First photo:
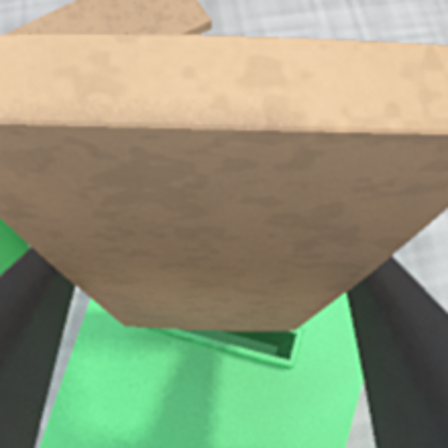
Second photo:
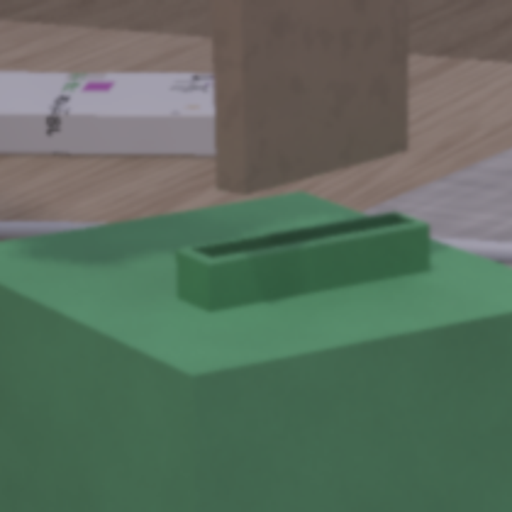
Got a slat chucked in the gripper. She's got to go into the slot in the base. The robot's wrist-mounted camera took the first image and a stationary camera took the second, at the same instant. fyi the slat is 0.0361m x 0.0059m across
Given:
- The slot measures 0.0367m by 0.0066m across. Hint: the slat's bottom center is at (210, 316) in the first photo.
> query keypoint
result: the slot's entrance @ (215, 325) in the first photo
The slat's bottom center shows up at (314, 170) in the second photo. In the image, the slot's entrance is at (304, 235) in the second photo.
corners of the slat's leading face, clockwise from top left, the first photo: (126, 299), (294, 304), (294, 331), (124, 326)
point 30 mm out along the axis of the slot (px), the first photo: (218, 307)
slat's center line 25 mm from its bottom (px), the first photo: (210, 298)
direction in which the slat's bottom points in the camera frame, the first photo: [0.01, 0.44, 0.90]
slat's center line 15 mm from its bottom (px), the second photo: (312, 67)
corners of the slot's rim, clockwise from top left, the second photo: (188, 248), (393, 213), (417, 221), (211, 258)
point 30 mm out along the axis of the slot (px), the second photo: (301, 30)
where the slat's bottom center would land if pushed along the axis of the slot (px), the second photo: (315, 234)
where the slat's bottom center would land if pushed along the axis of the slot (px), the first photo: (210, 321)

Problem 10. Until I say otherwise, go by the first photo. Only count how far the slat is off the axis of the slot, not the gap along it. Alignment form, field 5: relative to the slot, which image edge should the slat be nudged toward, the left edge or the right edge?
Right edge

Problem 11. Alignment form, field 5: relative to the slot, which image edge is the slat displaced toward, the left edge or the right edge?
Left edge

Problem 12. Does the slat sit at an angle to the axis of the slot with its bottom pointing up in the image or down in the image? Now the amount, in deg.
0 deg

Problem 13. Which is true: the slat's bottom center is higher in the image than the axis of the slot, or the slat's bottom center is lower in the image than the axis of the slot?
higher

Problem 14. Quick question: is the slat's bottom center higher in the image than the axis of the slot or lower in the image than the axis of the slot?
higher

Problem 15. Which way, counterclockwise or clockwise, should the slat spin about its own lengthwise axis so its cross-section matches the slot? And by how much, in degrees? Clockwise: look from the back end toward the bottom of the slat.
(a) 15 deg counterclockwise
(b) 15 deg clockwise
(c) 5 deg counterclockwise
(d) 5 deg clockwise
b

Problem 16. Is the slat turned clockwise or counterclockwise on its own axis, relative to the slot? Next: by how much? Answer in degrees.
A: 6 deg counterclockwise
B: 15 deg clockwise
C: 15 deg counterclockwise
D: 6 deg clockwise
C

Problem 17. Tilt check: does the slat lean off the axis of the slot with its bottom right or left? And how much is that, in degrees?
0 deg

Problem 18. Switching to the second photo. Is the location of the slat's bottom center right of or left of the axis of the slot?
right

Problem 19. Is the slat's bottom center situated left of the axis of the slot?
no
